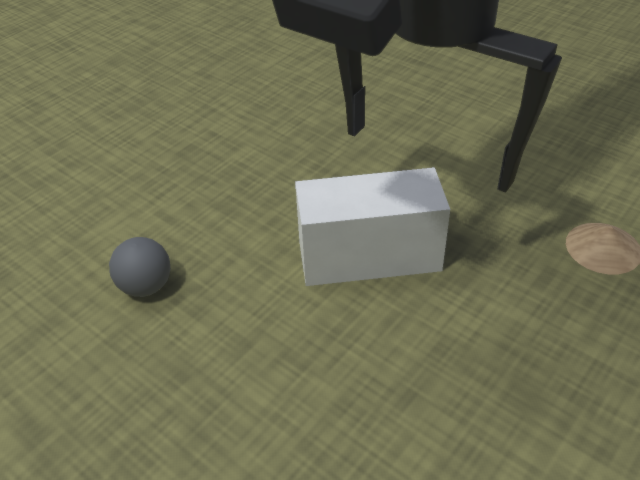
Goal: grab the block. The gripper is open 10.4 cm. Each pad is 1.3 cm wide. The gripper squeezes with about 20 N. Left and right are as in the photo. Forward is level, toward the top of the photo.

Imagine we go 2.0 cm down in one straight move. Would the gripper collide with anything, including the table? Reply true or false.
false
